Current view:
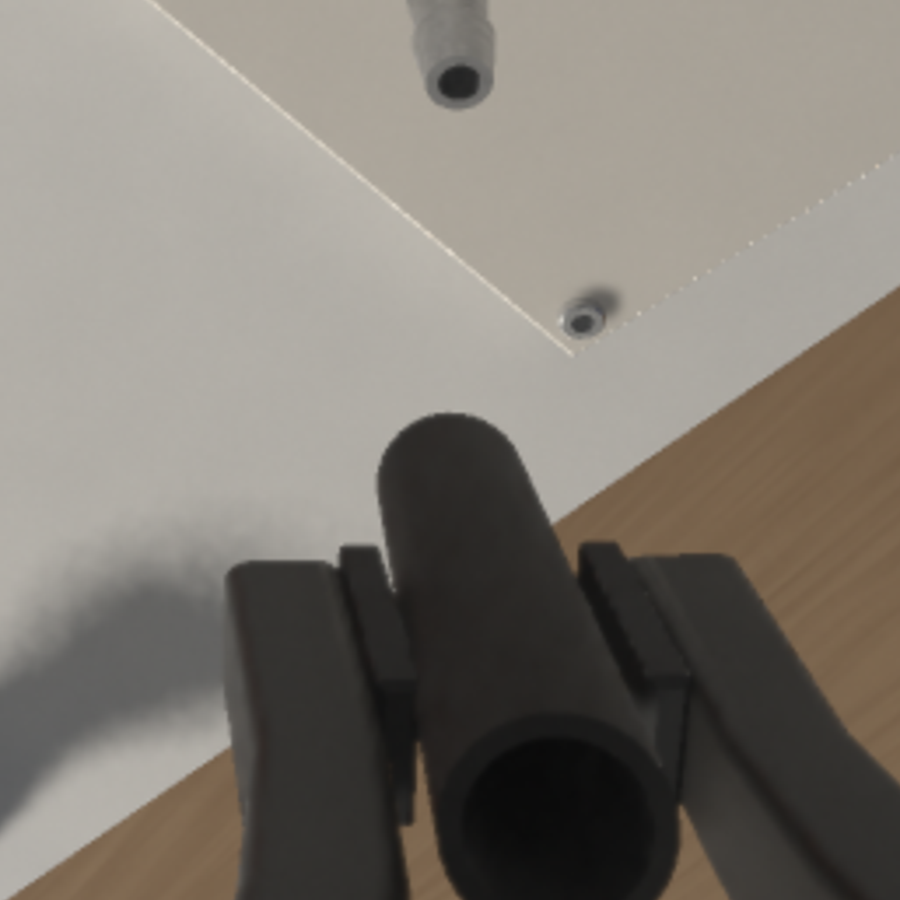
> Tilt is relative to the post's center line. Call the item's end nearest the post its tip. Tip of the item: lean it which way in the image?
Right
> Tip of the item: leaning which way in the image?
Left
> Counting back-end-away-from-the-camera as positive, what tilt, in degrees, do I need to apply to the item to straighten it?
31 degrees
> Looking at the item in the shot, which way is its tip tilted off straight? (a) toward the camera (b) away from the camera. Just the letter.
b
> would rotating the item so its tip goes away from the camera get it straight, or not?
no
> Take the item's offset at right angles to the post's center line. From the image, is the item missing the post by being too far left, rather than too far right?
Yes
